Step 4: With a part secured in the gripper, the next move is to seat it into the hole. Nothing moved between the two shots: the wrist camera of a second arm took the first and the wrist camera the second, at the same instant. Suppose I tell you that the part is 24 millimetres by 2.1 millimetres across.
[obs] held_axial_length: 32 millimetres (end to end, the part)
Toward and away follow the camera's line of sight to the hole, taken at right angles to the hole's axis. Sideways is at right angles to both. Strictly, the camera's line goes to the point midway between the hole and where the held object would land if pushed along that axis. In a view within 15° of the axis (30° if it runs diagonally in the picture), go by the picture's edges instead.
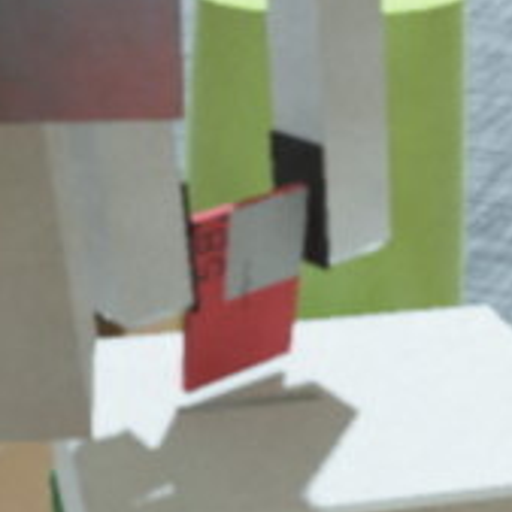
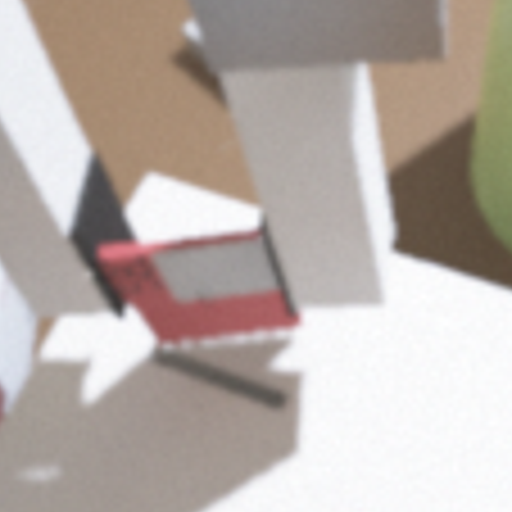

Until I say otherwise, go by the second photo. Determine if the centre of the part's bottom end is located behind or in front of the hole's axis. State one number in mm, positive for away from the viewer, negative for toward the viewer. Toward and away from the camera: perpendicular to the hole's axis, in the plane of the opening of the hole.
5.2
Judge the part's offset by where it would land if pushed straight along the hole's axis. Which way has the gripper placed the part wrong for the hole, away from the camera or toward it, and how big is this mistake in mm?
Away from the camera, 5.2 mm.
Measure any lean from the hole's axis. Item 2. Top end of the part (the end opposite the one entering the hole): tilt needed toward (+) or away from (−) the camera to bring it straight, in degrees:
-5.9°
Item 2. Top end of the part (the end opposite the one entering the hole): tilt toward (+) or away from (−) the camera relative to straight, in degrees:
5.9°
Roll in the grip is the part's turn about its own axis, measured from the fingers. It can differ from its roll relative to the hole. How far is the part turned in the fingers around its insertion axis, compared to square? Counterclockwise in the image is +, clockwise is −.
7.1°
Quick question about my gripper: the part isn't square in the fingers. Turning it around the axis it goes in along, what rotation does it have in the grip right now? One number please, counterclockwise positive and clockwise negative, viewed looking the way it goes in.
7.1°
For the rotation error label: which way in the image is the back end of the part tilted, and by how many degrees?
Left, 3.4°
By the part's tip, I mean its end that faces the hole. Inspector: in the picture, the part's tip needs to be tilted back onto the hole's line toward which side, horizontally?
Left
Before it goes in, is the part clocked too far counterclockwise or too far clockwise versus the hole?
counterclockwise
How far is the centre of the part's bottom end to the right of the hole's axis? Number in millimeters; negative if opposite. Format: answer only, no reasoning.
5.0
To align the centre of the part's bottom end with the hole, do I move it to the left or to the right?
left
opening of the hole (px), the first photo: [247, 402]
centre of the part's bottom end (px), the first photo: [237, 372]
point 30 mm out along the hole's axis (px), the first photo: [249, 234]
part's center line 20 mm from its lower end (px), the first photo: [244, 268]
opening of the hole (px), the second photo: [215, 376]
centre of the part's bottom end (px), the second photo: [230, 331]
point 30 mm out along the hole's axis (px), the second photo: [173, 278]
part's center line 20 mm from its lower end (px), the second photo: [204, 280]
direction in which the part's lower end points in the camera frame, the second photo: [-0.06, 0.38, 0.92]
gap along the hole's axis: 2.4 mm
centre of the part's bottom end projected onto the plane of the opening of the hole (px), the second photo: [233, 338]
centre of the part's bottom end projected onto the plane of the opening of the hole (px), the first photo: [237, 384]
